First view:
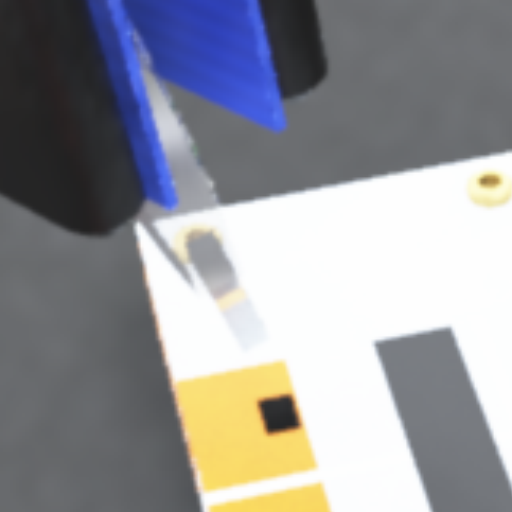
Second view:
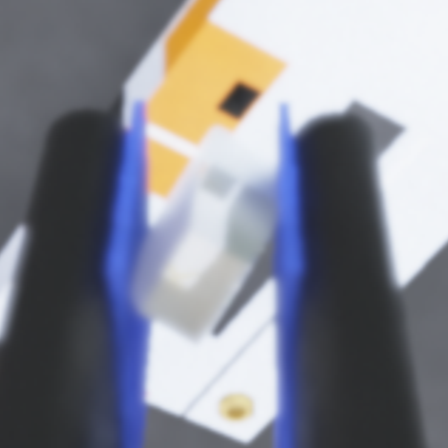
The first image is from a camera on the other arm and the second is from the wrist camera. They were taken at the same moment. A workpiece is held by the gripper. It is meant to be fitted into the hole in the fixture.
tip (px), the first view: (254,338)
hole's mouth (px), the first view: (279,414)
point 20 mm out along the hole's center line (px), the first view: (256,249)
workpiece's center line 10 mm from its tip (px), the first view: (200,243)
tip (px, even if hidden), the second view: (227,159)
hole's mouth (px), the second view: (238,100)
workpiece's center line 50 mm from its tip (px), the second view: (194,285)
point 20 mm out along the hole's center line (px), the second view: (245,216)
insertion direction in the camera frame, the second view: [-0.05, -0.61, 0.79]
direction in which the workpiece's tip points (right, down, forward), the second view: [0.02, -0.16, 0.99]
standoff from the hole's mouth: 10.7 mm
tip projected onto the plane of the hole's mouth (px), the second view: (224,100)
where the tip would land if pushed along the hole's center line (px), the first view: (267,423)

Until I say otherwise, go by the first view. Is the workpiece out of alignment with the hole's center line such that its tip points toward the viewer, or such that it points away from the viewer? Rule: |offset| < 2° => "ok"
toward

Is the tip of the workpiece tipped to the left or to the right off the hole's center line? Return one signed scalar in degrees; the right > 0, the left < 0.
20

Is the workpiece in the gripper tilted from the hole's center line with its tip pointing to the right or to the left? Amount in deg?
right, 20°

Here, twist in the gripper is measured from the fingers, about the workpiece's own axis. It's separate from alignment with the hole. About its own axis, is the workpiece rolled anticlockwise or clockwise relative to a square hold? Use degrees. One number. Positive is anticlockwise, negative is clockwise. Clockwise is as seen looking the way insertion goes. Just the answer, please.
-31

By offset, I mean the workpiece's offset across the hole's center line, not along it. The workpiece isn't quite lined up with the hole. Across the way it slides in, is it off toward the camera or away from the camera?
toward
